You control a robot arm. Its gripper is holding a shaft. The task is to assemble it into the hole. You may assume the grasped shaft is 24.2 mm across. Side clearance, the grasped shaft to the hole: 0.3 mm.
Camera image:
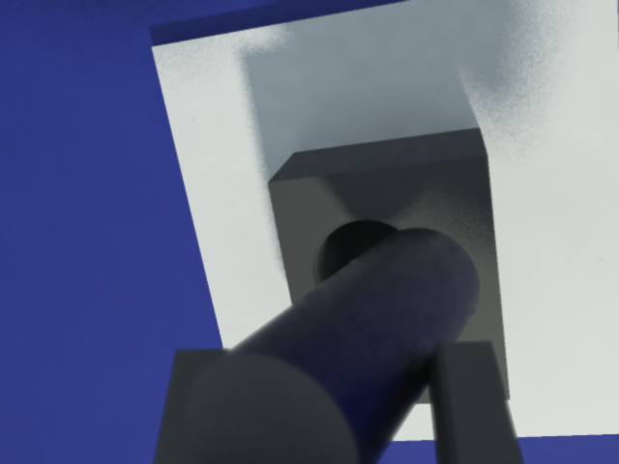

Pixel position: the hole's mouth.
[367, 270]

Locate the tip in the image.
[420, 284]

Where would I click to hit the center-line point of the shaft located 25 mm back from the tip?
[379, 327]

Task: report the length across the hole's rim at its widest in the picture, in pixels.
104

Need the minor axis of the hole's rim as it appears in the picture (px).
95

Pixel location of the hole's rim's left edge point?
[316, 261]

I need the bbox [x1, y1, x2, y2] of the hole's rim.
[316, 221, 420, 316]

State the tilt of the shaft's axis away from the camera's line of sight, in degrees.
25

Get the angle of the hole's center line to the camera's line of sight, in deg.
24

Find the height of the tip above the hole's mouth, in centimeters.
1.91

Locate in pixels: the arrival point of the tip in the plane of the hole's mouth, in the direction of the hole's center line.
[422, 250]

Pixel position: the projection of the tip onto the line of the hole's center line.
[358, 305]

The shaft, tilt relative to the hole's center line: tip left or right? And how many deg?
16 degrees right

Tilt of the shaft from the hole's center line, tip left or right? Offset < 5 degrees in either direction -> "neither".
Right

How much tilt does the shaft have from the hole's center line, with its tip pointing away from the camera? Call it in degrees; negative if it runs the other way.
3

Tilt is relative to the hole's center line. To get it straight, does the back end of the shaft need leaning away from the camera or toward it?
Away from the camera

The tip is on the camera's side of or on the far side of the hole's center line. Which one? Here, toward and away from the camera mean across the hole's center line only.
Camera's side

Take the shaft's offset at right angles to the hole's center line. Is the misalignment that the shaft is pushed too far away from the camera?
No

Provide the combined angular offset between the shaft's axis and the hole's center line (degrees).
16
